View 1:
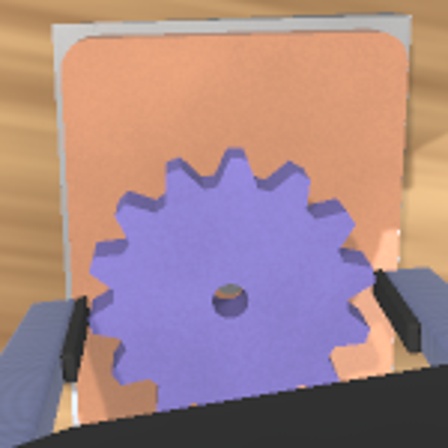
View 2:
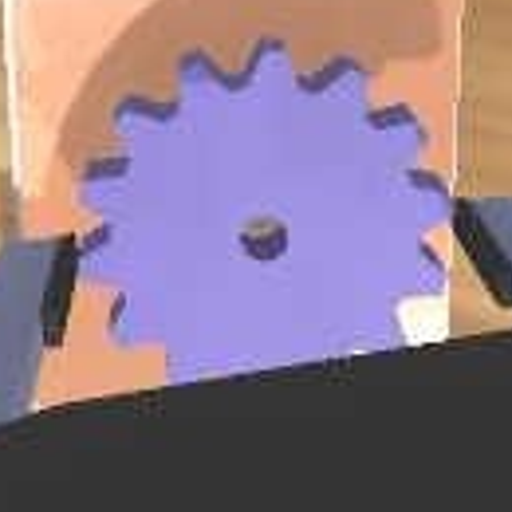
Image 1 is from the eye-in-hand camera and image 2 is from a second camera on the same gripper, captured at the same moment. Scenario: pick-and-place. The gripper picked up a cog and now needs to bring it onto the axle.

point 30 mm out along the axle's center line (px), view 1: x=244, y=349

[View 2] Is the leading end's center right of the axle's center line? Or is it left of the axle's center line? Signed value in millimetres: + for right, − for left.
0.6
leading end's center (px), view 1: x=227, y=283

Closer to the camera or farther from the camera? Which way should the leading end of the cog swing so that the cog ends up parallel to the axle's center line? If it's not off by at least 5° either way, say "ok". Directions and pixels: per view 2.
ok
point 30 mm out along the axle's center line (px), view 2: x=270, y=304
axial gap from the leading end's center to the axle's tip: 1.5 mm
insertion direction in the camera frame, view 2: [0.02, -0.30, 0.95]
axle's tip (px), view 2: x=254, y=211
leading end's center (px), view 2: x=259, y=215
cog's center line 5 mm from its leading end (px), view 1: x=228, y=293
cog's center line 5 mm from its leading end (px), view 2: x=262, y=228
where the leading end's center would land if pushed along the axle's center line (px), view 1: x=226, y=280
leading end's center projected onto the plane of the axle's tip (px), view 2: x=259, y=211
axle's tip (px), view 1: x=230, y=279
